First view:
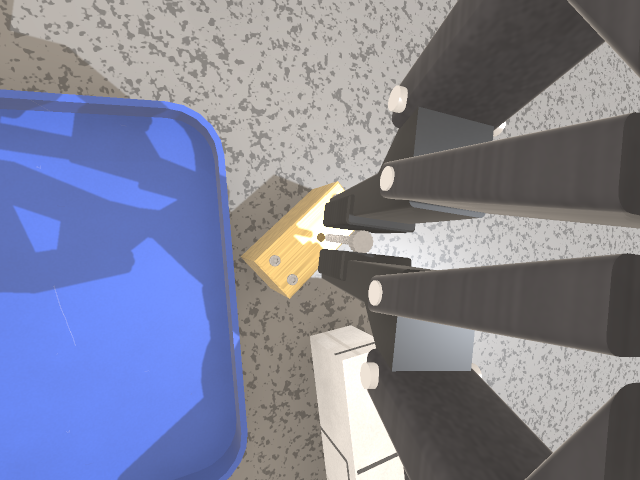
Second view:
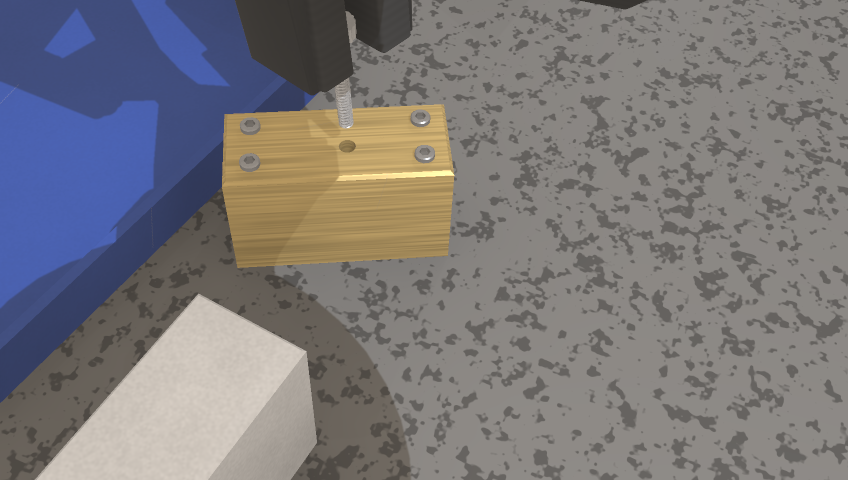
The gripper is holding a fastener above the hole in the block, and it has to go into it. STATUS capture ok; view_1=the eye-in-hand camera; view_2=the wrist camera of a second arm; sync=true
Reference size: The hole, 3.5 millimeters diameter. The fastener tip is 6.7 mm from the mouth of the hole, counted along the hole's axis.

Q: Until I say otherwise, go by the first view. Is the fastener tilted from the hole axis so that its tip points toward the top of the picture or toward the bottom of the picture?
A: up
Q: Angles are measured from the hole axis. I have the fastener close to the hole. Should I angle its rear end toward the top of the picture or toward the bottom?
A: Top
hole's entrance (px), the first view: (320, 237)
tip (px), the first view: (328, 237)
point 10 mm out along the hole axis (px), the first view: (332, 237)
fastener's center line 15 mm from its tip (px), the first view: (346, 239)
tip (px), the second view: (346, 123)
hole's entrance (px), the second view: (347, 146)
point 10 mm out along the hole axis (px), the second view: (345, 111)
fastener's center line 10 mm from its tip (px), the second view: (342, 87)
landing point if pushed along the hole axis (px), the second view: (347, 146)
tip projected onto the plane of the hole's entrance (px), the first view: (321, 237)
